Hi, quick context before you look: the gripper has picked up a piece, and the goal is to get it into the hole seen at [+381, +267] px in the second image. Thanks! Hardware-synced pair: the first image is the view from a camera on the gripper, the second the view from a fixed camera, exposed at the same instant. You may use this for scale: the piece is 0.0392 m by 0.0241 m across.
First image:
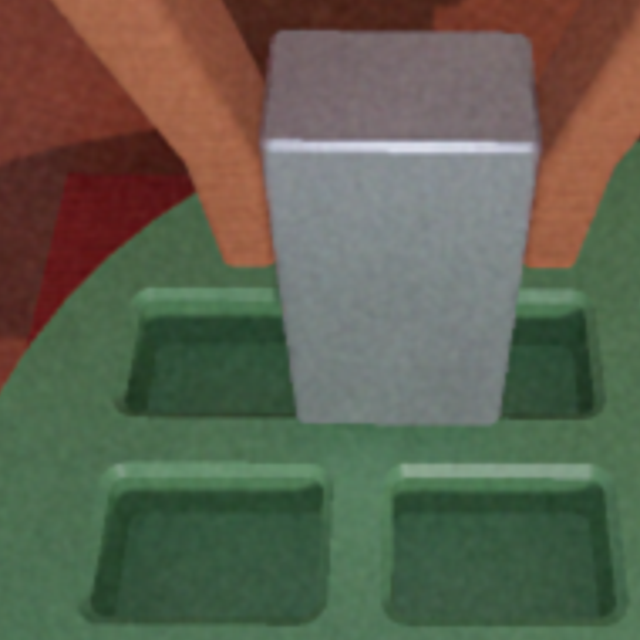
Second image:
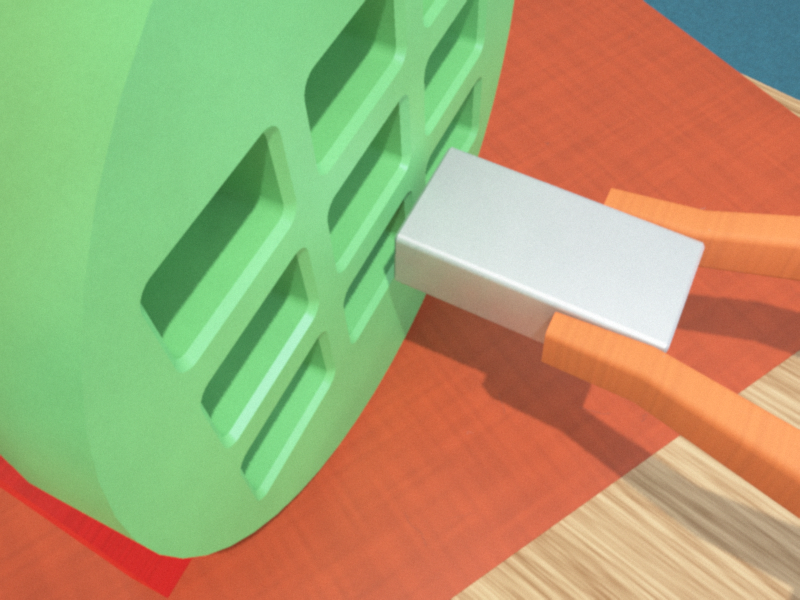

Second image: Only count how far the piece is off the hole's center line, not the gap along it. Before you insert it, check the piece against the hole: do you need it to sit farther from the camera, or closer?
Closer
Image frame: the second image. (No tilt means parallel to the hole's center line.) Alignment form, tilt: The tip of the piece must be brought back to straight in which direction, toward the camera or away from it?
The tip must be brought back 3° away from the camera.
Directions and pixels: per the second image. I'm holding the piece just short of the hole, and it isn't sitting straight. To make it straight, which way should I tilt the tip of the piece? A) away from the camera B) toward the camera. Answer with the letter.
A
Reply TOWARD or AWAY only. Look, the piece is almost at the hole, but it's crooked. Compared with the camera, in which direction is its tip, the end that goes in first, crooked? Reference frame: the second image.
TOWARD
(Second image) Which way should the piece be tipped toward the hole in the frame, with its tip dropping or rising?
dropping
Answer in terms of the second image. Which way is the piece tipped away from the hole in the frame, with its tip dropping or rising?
rising
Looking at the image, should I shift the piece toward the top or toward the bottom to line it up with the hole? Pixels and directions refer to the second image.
Shift it toward the bottom of the image.
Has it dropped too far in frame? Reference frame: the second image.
No
